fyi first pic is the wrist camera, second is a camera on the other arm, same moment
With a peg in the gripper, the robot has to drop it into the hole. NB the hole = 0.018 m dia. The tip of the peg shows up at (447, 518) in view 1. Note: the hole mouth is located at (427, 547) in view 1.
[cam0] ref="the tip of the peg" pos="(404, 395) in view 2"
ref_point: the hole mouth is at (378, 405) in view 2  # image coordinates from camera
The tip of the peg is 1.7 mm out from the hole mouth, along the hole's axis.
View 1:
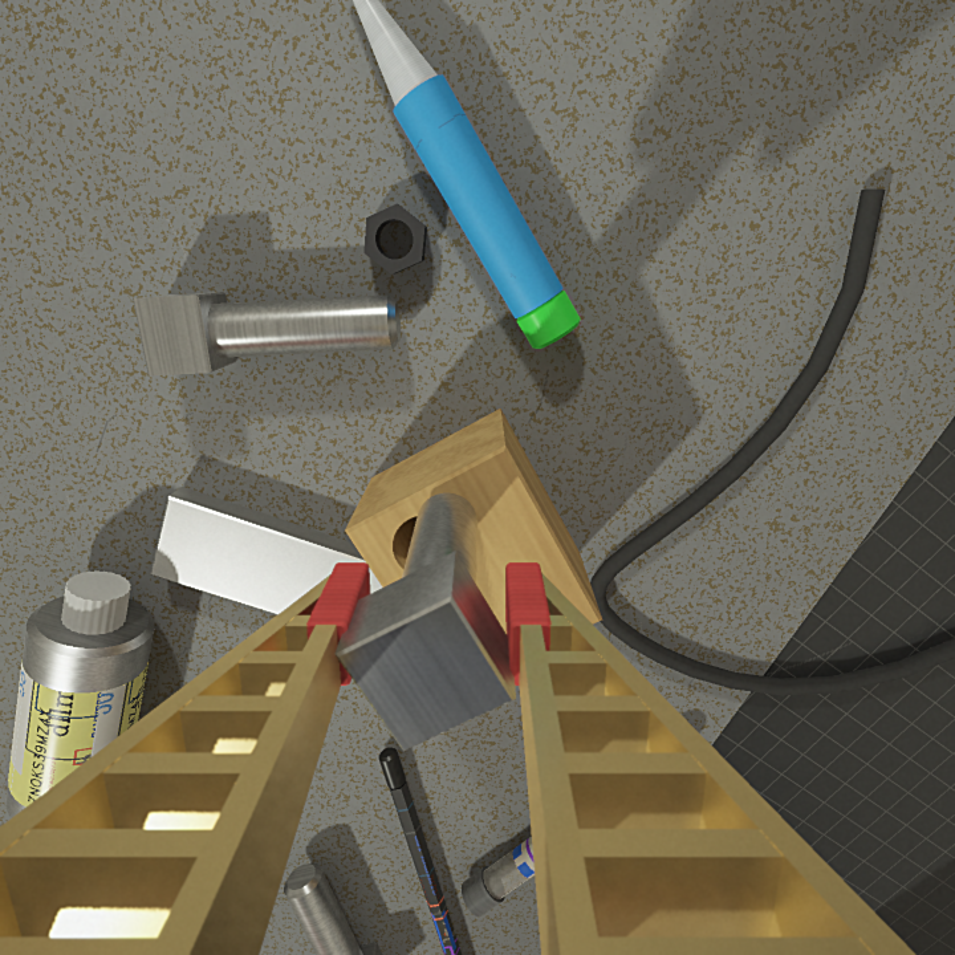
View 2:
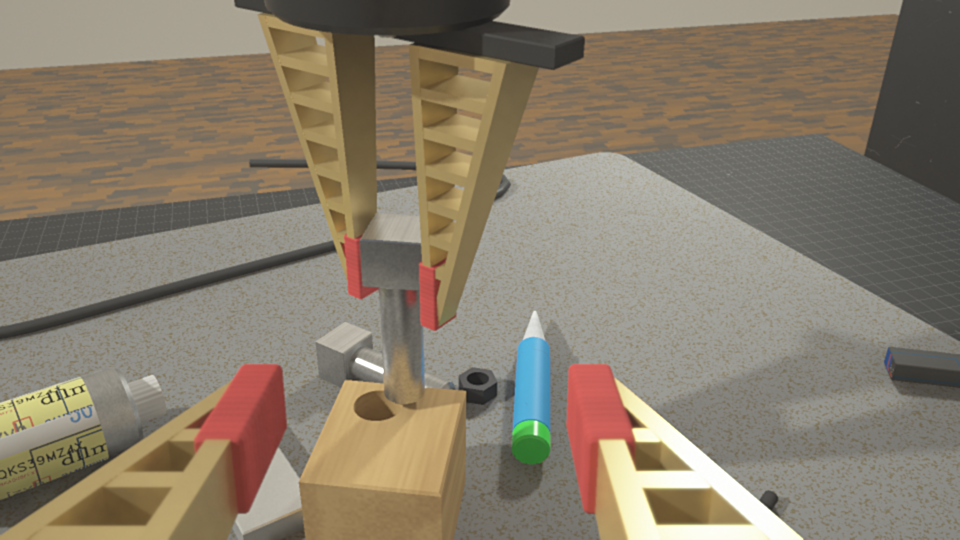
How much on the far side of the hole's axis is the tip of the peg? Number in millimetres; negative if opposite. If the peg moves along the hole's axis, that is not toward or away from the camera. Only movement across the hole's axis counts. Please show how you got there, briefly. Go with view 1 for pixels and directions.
View 1: leading end at (447, 518), hole at (427, 547)
View 2: leading end at (404, 395), hole at (378, 405)
Let g be the gap along the axis, d the offset away from view 1's camera, and s the offset to the right in view 1
s ≈ 3.9 mm
In view 1 it looks -8.0 mm out along the axis: 0.41 g + 0.91 d - 0.03 s = -8.0
In view 2 it looks 2.7 mm out along the axis: 0.79 g - 0.36 d - 0.5 s = 2.7
Solving: g = 1.6 mm, d = -9.4 mm
=> -9.4
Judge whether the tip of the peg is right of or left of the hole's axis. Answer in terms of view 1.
Right
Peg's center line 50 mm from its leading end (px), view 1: (434, 618)
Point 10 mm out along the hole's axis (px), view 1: (424, 563)
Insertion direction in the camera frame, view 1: [0.00, -0.31, 0.95]
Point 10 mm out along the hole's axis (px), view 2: (376, 383)
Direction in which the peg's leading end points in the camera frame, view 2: [-0.01, 0.88, 0.48]
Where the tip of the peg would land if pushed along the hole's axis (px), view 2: (404, 399)
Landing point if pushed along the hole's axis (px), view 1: (447, 516)
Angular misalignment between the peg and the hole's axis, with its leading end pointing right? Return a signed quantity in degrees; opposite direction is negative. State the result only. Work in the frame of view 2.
0
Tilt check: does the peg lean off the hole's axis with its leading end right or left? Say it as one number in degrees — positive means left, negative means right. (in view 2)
0
